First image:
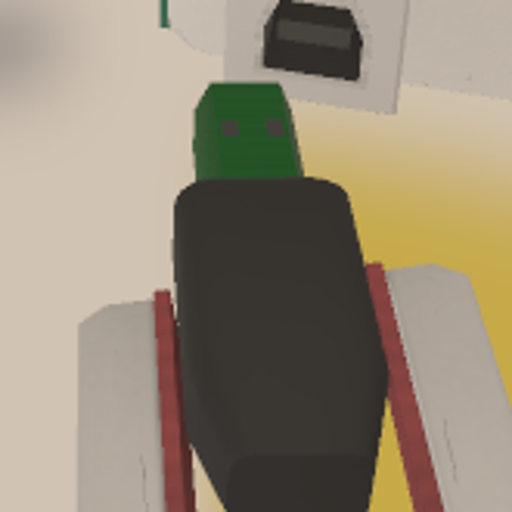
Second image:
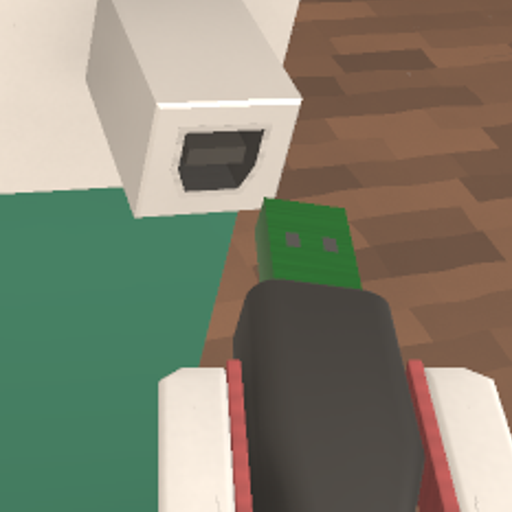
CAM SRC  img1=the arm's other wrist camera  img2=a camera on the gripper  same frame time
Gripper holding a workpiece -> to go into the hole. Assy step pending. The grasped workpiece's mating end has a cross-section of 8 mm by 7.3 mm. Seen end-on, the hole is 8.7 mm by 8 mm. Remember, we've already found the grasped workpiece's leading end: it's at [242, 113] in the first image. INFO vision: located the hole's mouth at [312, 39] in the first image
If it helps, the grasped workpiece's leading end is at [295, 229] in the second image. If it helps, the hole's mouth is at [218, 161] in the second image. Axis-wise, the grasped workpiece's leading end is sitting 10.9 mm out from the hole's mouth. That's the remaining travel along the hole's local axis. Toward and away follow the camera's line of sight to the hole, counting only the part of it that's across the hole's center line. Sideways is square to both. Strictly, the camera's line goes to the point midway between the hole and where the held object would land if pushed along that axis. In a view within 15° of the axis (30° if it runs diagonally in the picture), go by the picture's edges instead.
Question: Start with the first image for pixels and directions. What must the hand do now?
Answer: Swing the workpiece's rear end 15 degrees left, pivoting on its leading end. Shift the workpiece 4.5 mm right and 0.7 mm towards the camera. Then guide it straight in.
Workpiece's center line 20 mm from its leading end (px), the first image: [272, 310]
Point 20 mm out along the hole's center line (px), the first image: [281, 201]
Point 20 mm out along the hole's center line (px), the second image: [285, 303]
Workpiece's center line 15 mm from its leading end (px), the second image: [313, 348]
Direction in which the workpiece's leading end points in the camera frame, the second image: [0.00, -0.50, 0.87]
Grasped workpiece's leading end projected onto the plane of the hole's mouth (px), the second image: [258, 158]
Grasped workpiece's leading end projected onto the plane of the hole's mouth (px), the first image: [261, 33]
